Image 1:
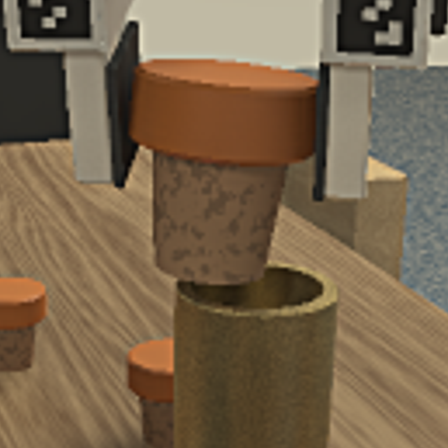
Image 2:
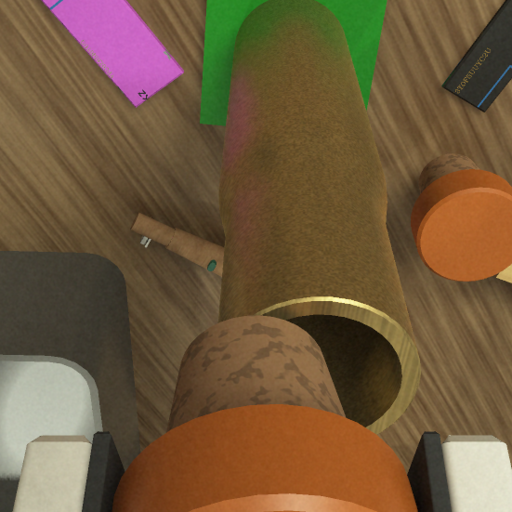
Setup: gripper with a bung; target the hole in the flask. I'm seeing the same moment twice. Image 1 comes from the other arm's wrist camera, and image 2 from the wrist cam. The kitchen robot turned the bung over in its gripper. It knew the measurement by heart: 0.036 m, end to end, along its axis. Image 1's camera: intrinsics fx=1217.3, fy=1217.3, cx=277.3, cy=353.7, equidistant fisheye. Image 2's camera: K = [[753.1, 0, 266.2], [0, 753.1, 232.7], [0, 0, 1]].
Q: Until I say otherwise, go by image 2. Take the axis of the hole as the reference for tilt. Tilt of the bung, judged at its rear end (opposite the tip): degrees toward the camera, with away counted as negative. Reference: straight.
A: 2°
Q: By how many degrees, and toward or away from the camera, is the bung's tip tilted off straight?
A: 2 degrees, away from the camera.
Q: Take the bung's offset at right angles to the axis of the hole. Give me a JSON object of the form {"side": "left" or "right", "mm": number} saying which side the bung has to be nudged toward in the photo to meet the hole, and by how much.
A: {"side": "right", "mm": 9.1}
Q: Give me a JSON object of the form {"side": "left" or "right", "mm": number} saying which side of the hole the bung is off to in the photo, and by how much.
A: {"side": "left", "mm": 9.1}
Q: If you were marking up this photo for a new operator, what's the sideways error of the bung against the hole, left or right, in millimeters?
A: Left, 9.1 mm
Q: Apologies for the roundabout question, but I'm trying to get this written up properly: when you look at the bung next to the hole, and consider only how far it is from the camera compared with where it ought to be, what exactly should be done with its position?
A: Move it farther from the camera
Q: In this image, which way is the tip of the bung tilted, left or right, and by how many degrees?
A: Left, 4 degrees
